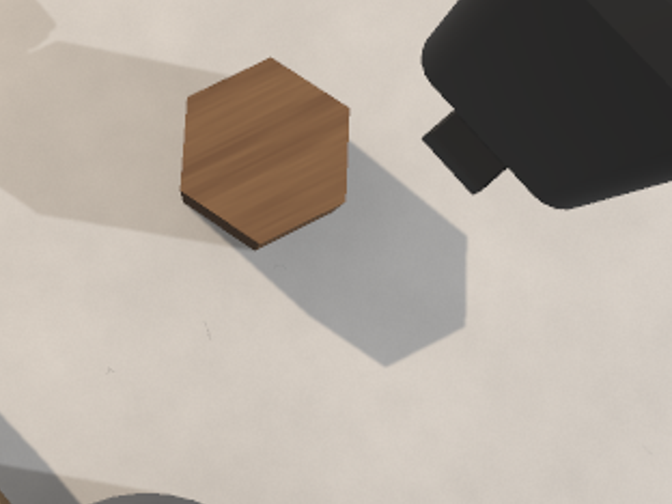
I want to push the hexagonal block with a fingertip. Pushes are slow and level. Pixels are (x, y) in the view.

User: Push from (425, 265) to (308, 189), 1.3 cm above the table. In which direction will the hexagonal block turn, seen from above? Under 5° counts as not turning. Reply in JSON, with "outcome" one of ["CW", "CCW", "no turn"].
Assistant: {"outcome": "no turn"}
